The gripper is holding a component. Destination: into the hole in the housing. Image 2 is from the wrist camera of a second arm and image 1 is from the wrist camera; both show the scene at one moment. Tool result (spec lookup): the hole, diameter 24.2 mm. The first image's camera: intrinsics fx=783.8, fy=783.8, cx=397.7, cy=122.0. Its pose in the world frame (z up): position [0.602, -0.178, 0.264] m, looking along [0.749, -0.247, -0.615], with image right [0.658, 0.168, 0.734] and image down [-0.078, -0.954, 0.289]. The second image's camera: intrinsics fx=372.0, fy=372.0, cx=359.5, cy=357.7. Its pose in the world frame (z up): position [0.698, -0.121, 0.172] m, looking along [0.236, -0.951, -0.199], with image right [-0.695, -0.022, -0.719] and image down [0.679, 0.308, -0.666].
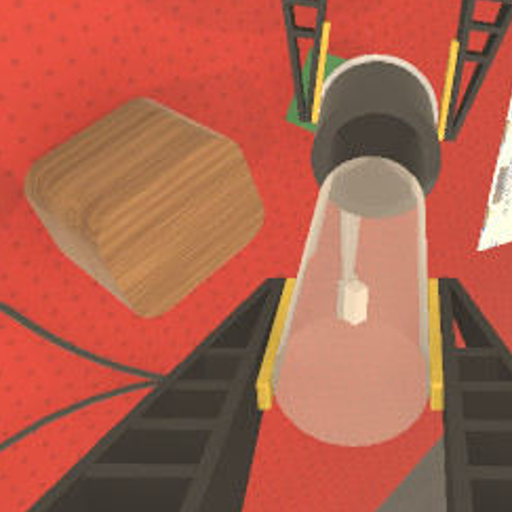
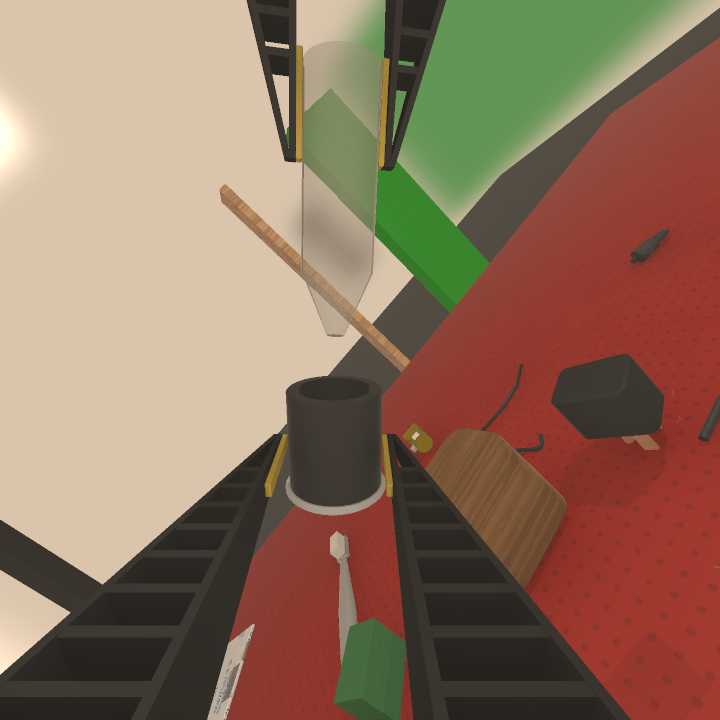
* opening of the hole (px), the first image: (376, 160)
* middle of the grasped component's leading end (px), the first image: (375, 167)
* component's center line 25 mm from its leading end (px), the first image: (369, 221)
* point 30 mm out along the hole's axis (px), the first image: (376, 217)
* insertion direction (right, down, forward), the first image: [-0.02, -0.34, 0.94]
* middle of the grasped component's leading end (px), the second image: (335, 335)
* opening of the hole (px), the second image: (334, 388)
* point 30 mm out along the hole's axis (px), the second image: (333, 295)
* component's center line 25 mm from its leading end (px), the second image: (337, 249)
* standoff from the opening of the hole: 18.4 mm
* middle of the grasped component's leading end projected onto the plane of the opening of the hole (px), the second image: (336, 393)
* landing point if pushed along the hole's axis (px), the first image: (376, 137)

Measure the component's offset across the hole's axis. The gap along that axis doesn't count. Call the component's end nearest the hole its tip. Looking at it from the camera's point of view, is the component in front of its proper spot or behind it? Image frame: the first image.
front

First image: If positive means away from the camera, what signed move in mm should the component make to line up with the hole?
+6.0 mm

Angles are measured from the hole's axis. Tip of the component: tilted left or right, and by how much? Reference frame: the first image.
Right by 2°

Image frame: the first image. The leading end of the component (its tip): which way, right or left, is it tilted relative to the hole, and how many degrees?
Right, 2°

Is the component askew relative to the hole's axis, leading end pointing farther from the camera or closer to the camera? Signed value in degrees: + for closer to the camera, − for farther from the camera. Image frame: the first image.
0

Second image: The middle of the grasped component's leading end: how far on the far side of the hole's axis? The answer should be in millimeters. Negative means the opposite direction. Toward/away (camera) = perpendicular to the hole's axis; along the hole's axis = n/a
-6.0

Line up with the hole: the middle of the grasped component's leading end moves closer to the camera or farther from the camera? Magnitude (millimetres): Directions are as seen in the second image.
6.0 mm farther
